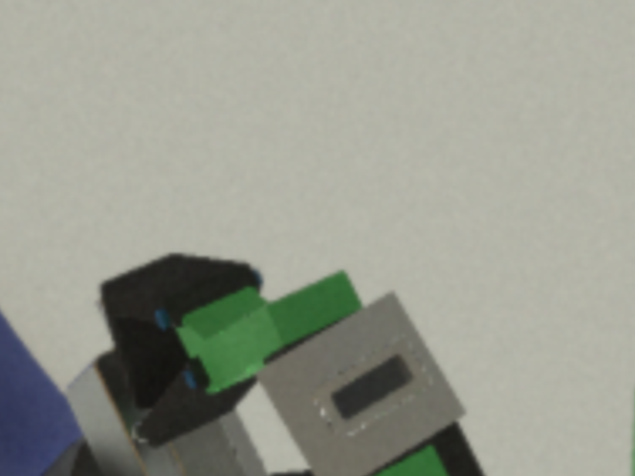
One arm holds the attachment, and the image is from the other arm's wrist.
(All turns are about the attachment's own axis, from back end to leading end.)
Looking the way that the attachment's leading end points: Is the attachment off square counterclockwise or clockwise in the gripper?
Clockwise
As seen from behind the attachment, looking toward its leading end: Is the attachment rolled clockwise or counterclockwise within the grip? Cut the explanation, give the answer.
Clockwise
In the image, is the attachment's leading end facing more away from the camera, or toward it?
Toward
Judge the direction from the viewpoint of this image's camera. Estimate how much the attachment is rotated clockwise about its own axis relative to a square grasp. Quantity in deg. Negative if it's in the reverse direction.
-4
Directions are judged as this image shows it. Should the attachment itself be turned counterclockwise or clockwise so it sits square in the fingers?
Clockwise
